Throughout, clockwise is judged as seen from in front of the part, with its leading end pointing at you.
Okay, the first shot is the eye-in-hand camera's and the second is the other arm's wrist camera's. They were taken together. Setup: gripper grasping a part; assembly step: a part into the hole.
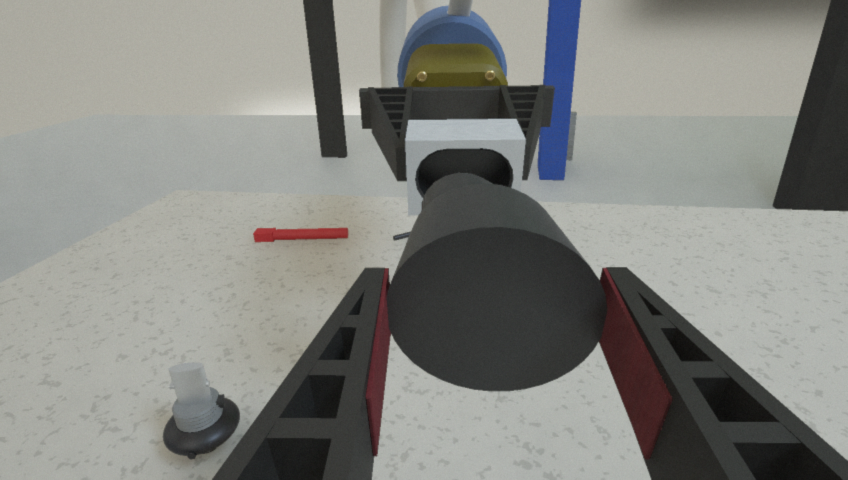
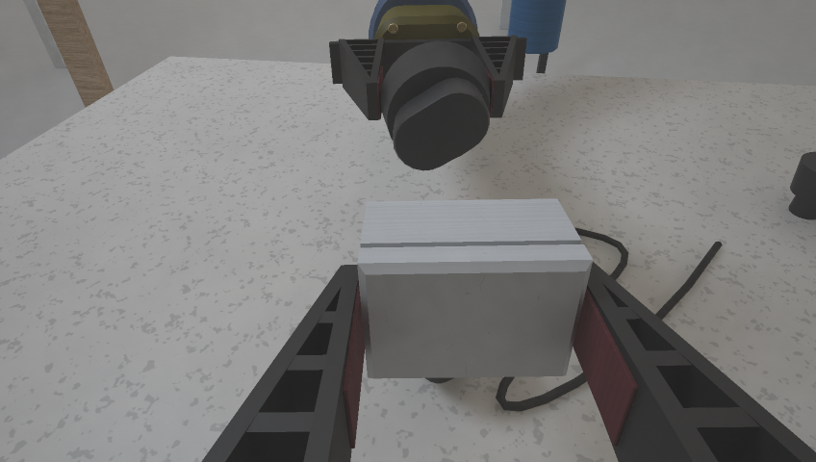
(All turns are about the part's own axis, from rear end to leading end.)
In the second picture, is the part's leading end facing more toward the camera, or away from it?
Toward
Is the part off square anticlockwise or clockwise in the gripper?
Anticlockwise
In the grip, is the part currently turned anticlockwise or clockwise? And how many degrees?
Anticlockwise, 31.3 degrees
